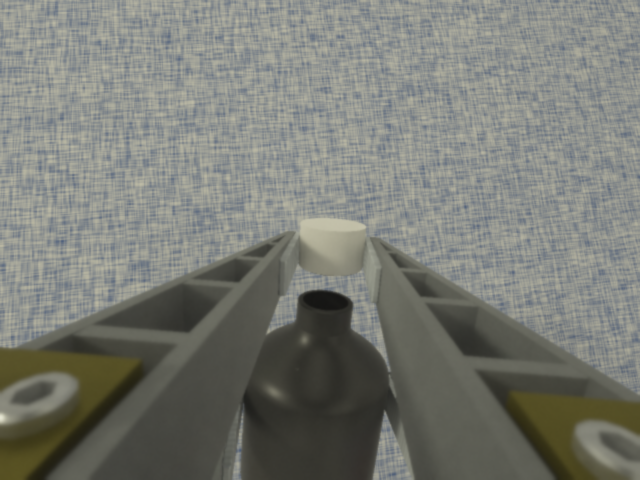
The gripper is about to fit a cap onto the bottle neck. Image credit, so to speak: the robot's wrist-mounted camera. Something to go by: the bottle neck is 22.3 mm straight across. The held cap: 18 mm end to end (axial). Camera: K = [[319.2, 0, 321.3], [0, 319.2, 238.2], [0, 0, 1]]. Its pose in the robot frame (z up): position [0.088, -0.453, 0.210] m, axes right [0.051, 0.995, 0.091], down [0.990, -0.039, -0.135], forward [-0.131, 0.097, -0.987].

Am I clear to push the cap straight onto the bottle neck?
No. Swing the cap's rear end 2° to the right, pivoting on its leading end. Move the cap 16.7 mm toward the viewer. Then slide it straight on.

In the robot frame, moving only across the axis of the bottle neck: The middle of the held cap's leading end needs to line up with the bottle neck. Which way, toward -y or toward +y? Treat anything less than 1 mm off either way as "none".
-y

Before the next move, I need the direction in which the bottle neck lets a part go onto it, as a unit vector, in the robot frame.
[0.93, -0.12, -0.36]

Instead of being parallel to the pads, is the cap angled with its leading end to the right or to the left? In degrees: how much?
0°

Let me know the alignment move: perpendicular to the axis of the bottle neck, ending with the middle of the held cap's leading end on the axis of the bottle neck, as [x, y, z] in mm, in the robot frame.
[5.6, -3.0, 15.5]
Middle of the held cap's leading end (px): (330, 265)
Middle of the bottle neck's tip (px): (325, 300)
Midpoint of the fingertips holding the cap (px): (331, 247)
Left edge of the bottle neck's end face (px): (299, 296)
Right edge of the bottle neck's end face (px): (352, 303)
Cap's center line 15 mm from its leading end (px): (332, 232)
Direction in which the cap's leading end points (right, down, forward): [-0.06, 0.97, 0.24]
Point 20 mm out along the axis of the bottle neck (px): (331, 251)
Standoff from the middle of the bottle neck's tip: 9.4 mm
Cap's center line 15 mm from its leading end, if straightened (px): (334, 232)
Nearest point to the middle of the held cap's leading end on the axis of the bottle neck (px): (328, 277)
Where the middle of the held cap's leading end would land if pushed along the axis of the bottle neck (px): (328, 285)
